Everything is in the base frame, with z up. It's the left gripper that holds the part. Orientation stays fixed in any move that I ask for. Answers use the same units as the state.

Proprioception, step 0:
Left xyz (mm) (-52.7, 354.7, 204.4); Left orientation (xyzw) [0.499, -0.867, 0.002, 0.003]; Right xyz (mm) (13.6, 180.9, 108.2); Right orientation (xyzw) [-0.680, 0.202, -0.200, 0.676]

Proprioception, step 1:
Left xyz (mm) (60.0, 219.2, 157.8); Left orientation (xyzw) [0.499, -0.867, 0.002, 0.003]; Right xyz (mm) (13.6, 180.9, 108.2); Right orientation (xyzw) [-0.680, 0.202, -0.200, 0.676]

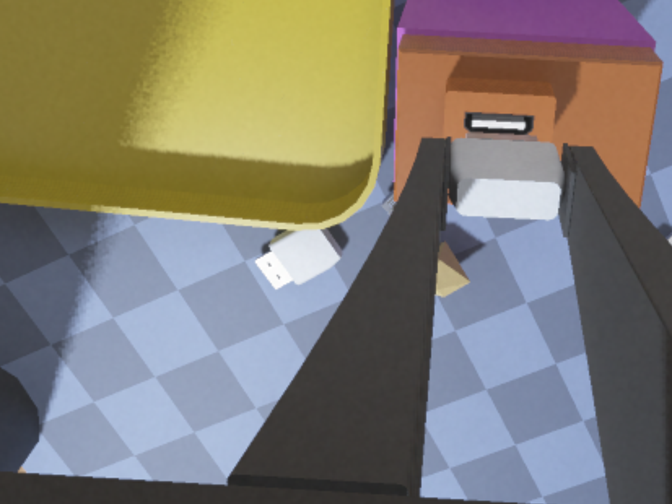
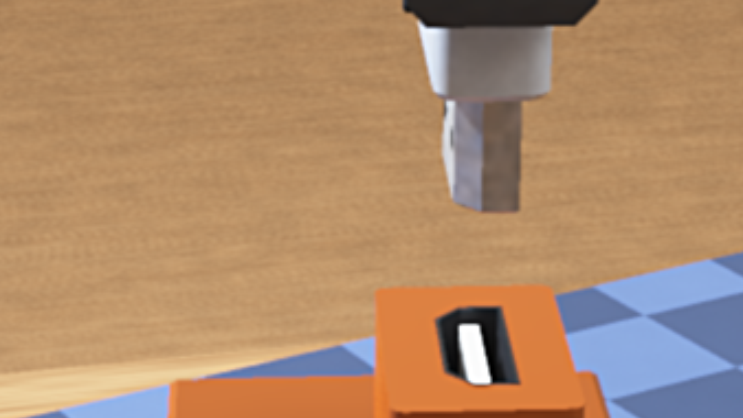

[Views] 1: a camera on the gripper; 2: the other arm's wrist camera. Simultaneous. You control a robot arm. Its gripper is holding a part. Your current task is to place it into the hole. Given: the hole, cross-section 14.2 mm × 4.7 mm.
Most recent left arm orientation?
[0.499, -0.867, 0.002, 0.003]

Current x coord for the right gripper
13.6

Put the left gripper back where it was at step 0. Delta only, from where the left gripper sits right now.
(-112.7, 135.5, 46.6)
